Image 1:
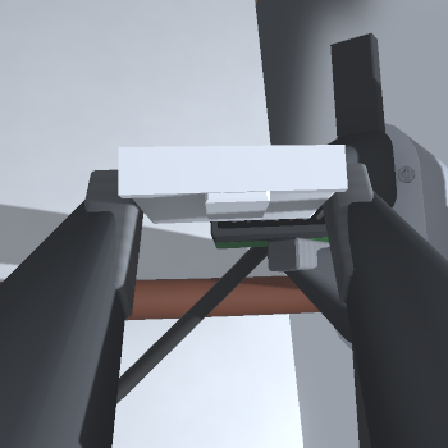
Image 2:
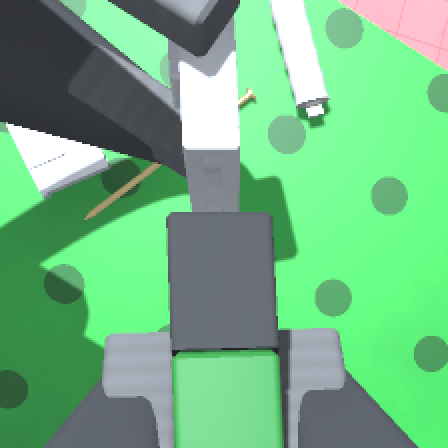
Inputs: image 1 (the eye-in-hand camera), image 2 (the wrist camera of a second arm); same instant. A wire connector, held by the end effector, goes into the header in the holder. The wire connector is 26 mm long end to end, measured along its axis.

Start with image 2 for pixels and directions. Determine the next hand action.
Move the wire connector 10.5 mm to the near side. Then push it straight in.
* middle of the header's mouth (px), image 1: (288, 211)
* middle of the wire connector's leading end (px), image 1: (233, 205)
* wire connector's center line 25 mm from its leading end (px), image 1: (236, 170)
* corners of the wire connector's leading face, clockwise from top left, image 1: (151, 191), (309, 187), (311, 218), (151, 224)
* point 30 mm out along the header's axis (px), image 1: (306, 175)
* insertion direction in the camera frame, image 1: [-0.15, 0.17, 0.97]
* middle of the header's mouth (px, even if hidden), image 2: (221, 264)
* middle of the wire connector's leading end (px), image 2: (214, 196)
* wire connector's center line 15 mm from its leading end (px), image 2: (208, 67)
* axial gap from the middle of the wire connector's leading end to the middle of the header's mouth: 11.1 mm
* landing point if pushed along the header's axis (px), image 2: (218, 293)
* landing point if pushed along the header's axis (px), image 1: (233, 215)
